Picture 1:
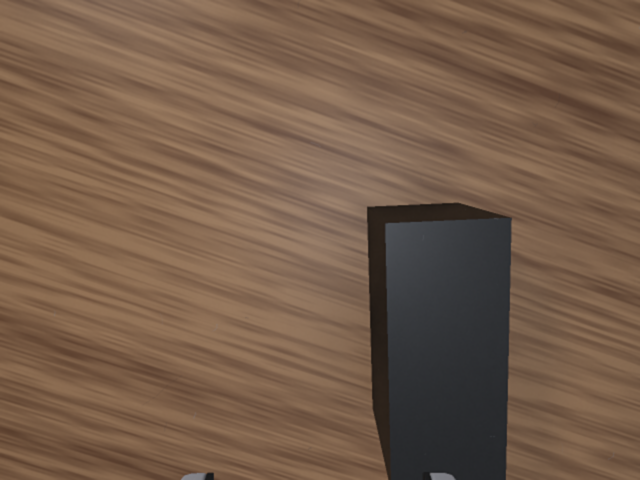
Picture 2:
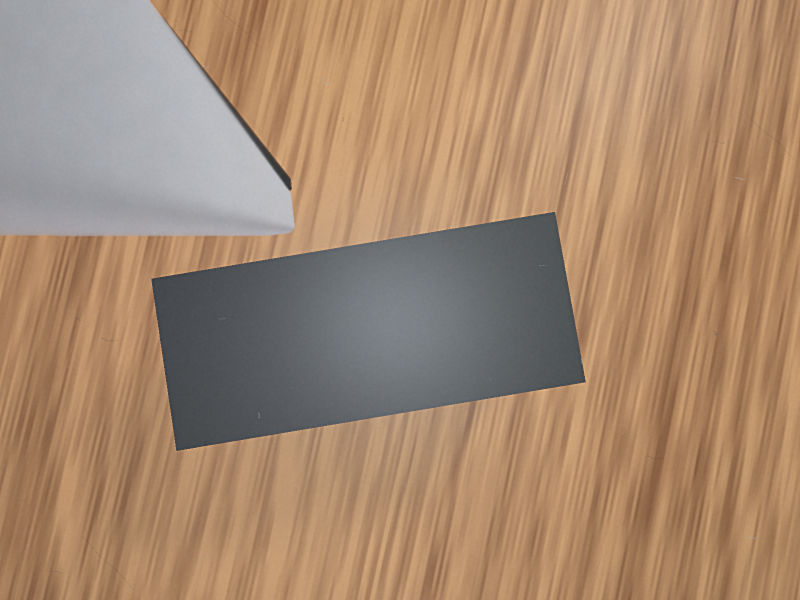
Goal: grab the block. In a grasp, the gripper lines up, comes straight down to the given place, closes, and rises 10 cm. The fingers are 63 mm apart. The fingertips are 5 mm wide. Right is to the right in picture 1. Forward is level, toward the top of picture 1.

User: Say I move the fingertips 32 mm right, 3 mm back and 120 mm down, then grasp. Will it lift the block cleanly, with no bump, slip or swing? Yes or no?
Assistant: No

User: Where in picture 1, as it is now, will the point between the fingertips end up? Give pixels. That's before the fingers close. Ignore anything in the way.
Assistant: [376, 341]

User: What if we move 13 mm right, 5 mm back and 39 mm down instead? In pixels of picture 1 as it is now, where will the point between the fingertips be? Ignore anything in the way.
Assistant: [353, 424]

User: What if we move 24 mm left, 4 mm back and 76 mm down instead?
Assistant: [266, 378]
